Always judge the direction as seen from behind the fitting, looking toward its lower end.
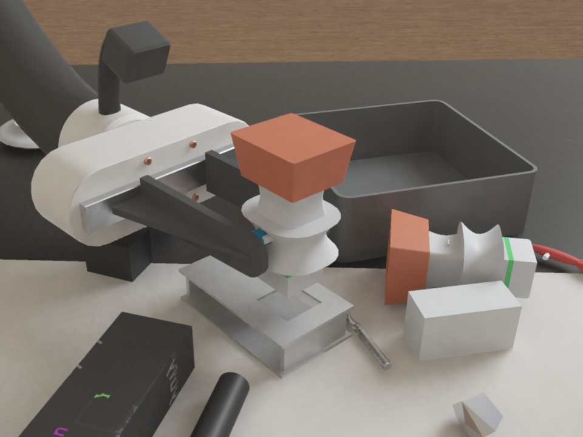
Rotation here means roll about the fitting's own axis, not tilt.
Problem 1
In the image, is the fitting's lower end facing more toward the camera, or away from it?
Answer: away

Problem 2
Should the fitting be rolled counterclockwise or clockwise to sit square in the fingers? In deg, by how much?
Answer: 5 deg counterclockwise
